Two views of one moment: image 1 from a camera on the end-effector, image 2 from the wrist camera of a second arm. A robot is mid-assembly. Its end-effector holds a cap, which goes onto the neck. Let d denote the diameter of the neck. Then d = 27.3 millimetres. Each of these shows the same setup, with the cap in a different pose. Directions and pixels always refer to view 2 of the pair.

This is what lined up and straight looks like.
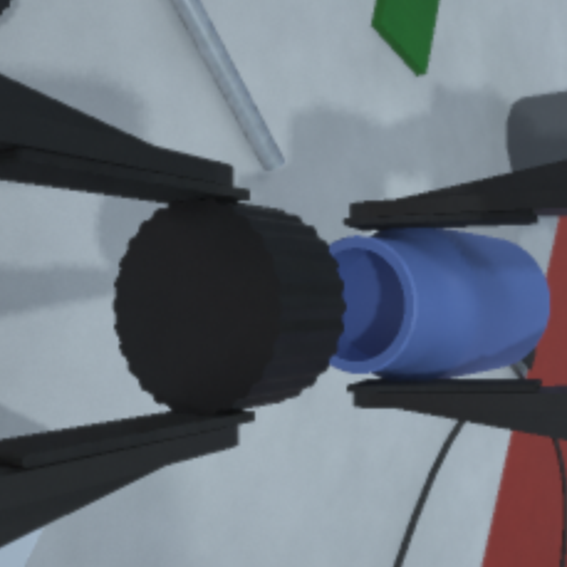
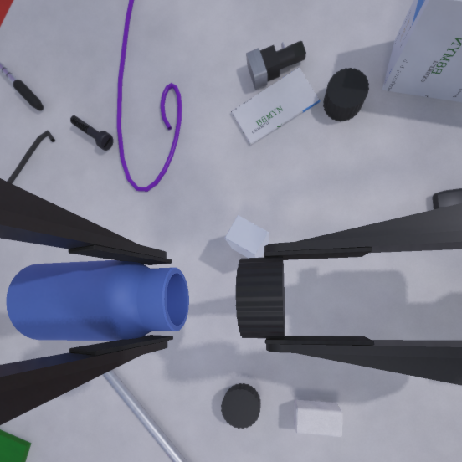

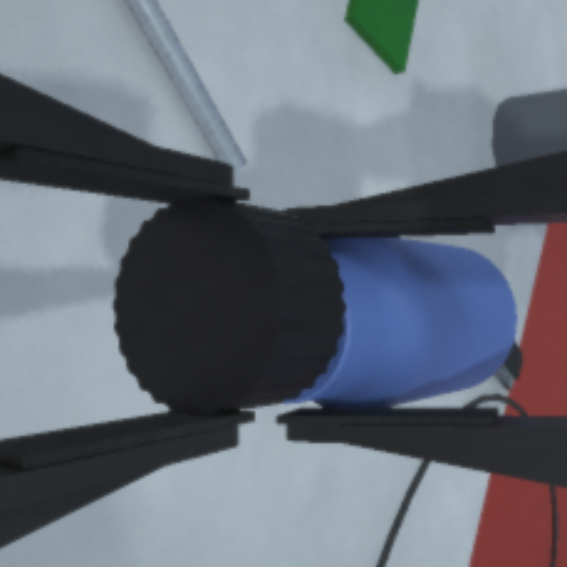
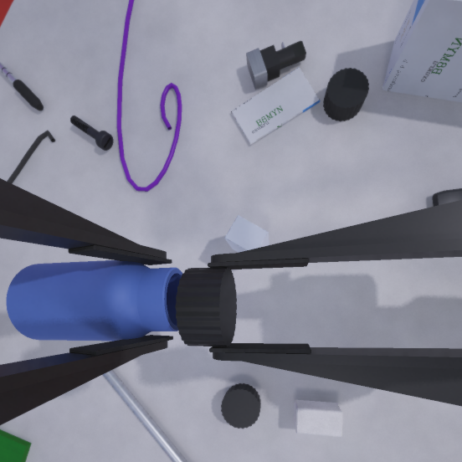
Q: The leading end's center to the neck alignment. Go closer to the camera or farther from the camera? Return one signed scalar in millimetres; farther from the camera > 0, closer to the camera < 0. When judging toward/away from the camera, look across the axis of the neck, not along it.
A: 0.9

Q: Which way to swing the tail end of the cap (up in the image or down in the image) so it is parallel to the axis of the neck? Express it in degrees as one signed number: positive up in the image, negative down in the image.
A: 1
